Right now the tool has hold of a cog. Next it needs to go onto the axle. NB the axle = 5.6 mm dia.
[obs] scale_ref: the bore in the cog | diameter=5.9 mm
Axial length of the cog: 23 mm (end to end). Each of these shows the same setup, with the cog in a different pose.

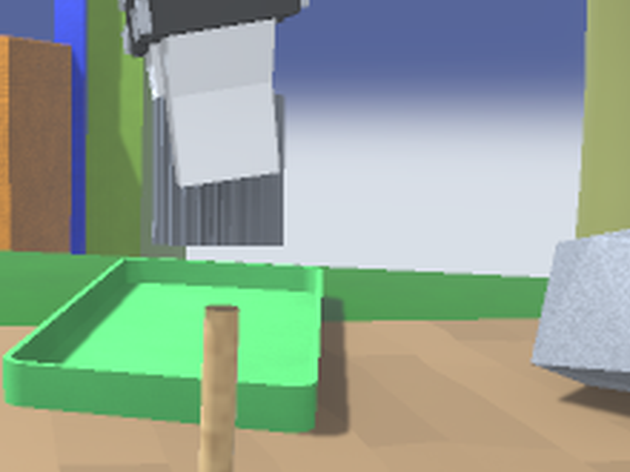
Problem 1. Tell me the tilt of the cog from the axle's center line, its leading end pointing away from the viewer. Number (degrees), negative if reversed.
-8

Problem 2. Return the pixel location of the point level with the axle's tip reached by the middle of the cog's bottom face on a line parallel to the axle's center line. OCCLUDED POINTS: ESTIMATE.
(214, 305)

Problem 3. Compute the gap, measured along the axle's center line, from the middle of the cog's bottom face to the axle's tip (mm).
10 mm

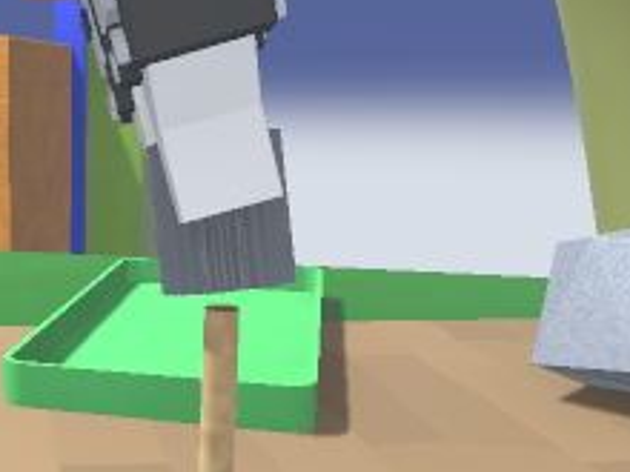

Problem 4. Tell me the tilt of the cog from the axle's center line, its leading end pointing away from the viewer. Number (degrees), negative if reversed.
-8

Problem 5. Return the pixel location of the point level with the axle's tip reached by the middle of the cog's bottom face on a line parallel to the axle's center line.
(227, 313)

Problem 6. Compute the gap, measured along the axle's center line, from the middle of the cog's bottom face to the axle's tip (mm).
4 mm

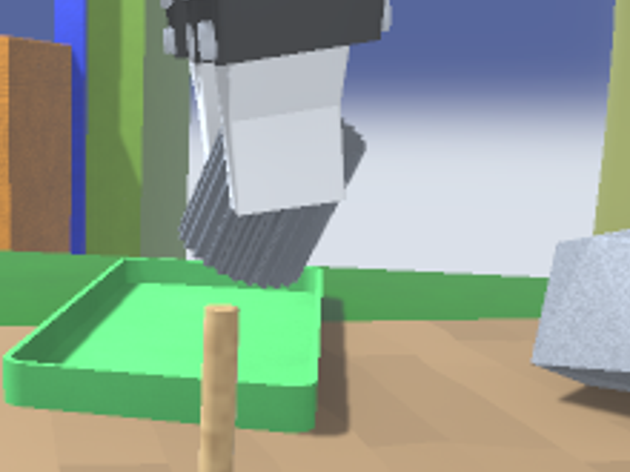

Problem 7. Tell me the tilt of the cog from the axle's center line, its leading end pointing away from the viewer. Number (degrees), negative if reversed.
20

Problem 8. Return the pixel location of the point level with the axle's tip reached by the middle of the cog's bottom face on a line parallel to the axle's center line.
(237, 306)

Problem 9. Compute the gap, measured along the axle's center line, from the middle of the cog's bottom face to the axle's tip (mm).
9 mm

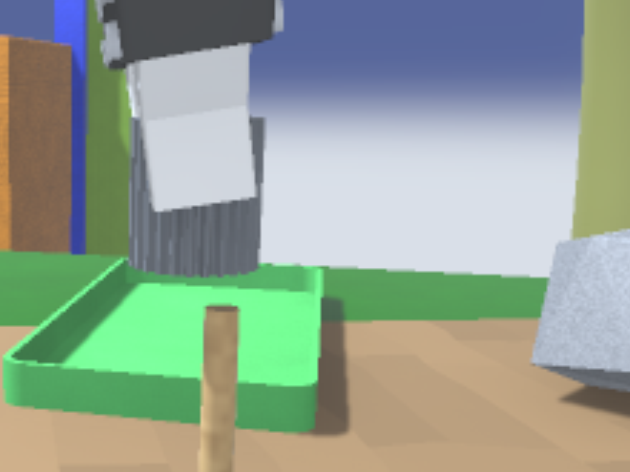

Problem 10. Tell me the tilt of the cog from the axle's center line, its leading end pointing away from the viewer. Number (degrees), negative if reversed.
0

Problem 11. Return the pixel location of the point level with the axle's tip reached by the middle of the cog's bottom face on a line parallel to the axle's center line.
(191, 307)

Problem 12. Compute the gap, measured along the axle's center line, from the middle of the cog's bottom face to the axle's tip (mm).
7 mm
